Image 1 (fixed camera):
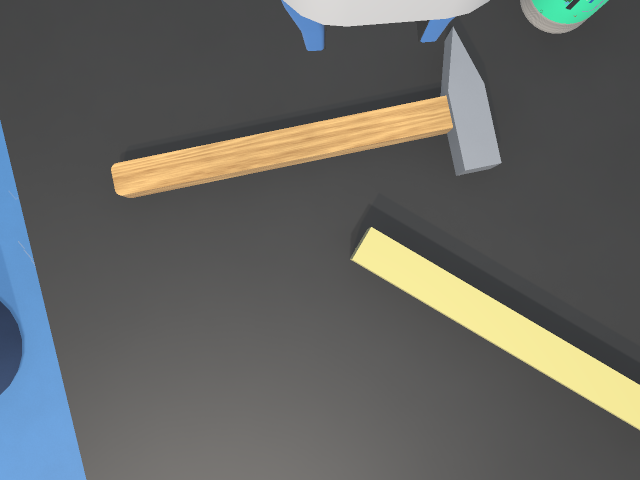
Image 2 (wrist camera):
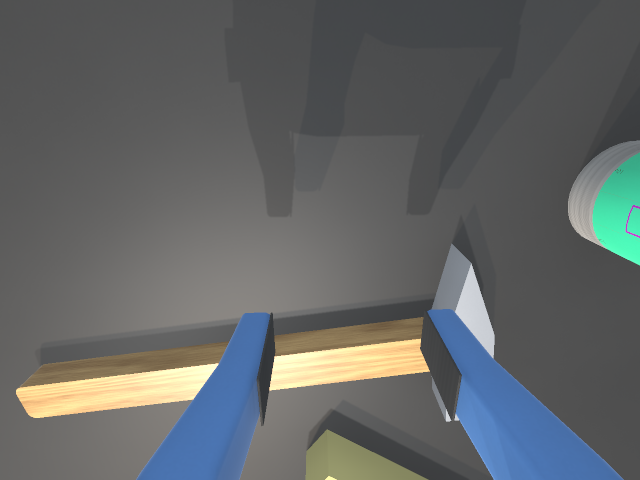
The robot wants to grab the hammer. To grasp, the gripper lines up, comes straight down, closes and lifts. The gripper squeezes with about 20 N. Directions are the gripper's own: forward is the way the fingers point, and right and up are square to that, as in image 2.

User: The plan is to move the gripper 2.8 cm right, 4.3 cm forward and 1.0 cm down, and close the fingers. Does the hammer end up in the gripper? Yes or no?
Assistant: No

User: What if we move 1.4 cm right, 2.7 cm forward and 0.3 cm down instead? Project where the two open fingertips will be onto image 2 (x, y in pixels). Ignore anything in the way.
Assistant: (314, 297) and (434, 295)

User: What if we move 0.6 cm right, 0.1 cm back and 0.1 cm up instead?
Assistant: (289, 331) and (440, 328)
